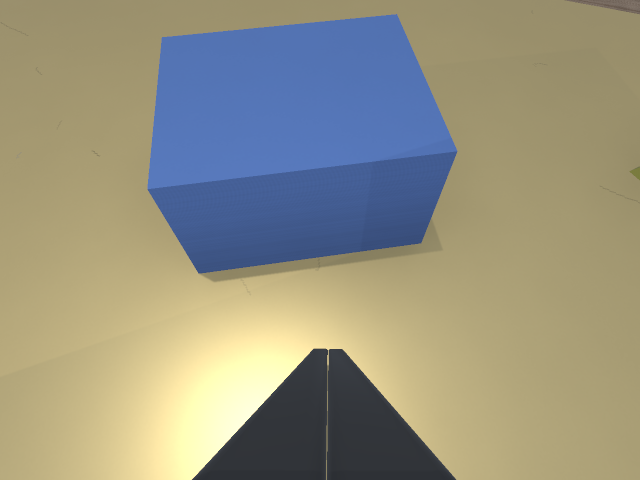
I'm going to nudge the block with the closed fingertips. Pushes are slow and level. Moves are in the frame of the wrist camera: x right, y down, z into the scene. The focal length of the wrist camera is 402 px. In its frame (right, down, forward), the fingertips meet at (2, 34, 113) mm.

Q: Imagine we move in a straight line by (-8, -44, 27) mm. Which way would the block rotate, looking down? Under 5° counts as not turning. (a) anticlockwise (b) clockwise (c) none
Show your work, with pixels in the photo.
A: The push goes from (328, 359) to (304, 209).
In the photo, it goes mostly up.
The center of mass is at (297, 144). Projected to the push's height, it's at (299, 169).
The push's line passes through the center of mass.
Pushing up, through the center of mass, slides it with almost no turn.
Answer: c
